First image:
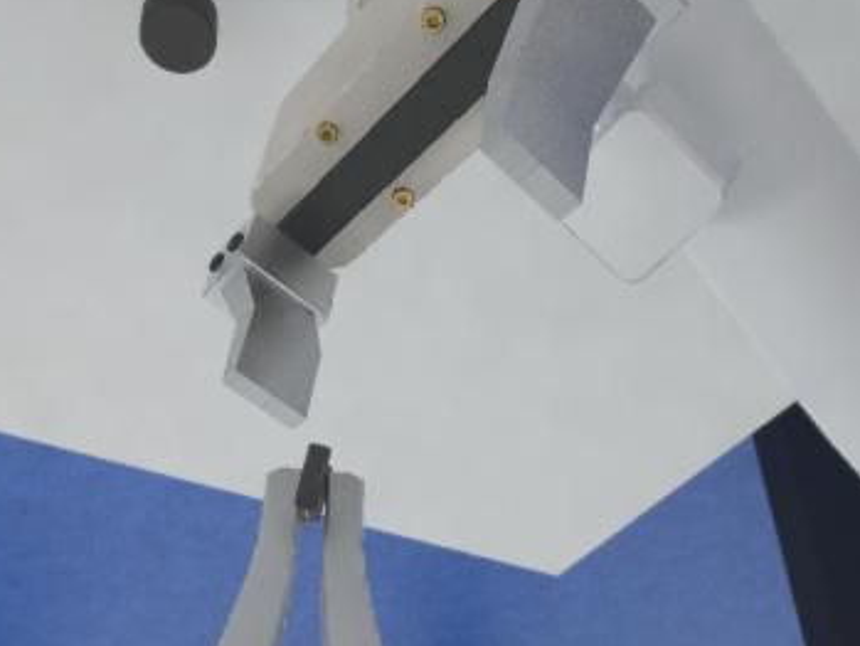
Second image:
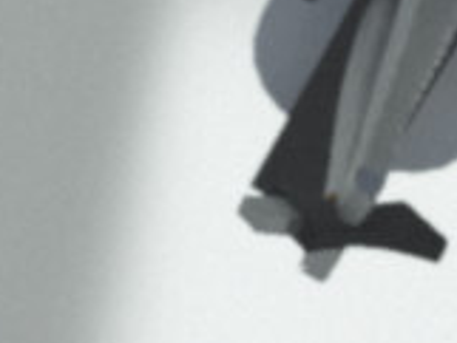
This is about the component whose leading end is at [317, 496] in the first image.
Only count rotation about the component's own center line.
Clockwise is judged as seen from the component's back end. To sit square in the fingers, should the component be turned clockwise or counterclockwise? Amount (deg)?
9.8° counterclockwise
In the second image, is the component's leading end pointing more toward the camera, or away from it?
toward
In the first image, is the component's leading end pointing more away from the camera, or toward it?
away
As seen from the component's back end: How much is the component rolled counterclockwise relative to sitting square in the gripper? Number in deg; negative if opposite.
-9.8
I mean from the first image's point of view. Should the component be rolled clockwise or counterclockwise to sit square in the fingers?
counterclockwise
